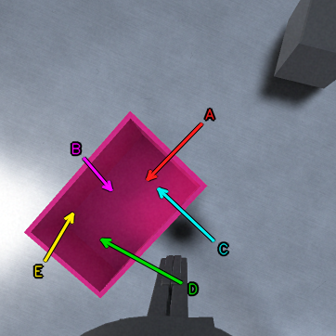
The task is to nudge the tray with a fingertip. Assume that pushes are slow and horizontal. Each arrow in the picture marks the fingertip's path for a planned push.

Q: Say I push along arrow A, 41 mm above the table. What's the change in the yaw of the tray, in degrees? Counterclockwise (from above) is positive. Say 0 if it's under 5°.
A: 0
